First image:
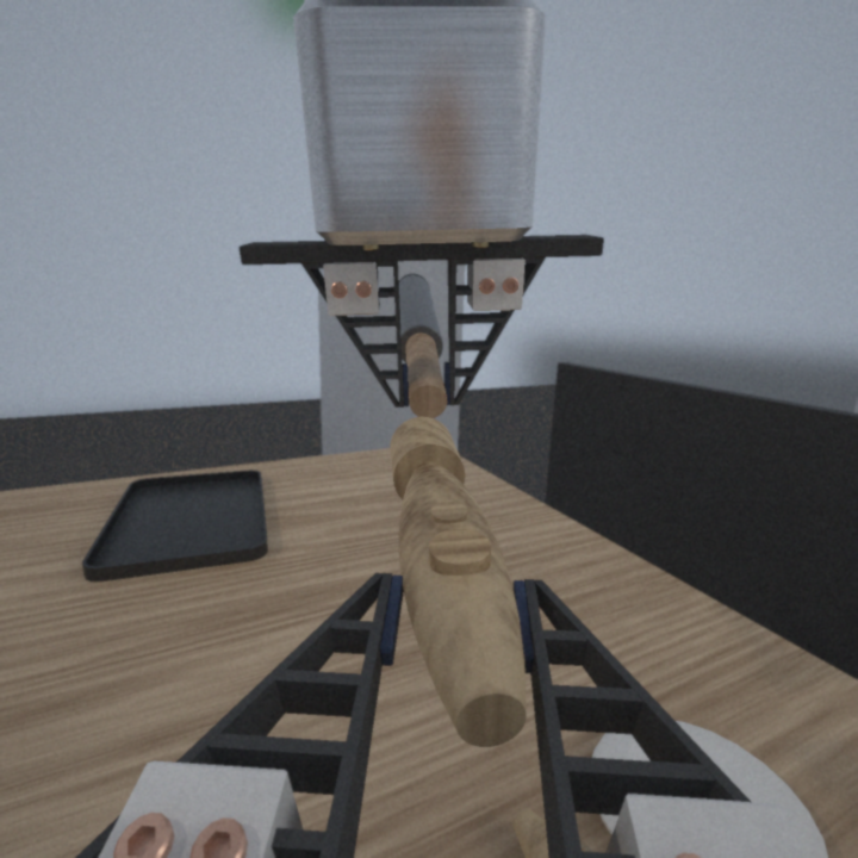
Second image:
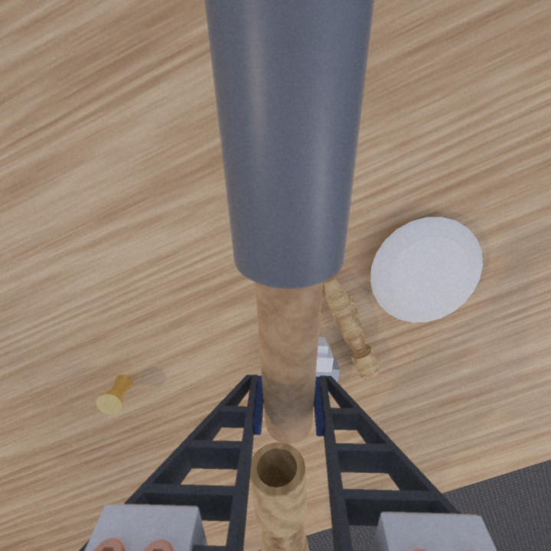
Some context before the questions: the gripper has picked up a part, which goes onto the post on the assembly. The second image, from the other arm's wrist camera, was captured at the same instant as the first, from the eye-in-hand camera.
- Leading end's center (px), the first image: (421, 445)
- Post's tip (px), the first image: (428, 402)
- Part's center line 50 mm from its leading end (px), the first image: (442, 530)
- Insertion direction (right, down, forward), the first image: [-0.06, -0.50, 0.86]
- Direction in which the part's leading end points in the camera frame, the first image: [-0.11, -0.34, 0.93]
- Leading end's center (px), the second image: (276, 466)
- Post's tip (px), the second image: (288, 420)
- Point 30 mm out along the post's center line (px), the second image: (288, 469)
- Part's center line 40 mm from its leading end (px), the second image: (283, 533)
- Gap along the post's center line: 29 mm
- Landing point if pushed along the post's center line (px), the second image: (274, 419)
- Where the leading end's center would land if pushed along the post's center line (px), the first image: (417, 403)
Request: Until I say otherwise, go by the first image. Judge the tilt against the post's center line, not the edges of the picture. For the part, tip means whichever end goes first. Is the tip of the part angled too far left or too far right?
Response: Too far left
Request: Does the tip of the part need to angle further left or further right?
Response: Further right
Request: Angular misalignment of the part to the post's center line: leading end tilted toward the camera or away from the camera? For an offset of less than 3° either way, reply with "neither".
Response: Away
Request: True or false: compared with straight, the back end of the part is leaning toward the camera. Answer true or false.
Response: true
